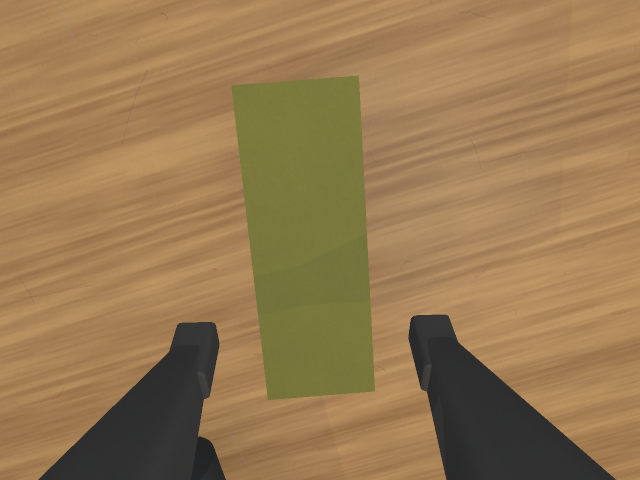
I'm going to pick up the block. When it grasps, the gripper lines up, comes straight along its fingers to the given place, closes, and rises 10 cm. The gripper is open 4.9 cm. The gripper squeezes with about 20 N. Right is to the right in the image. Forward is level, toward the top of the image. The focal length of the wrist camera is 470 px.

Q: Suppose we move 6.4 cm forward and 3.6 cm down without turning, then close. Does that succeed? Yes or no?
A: Yes
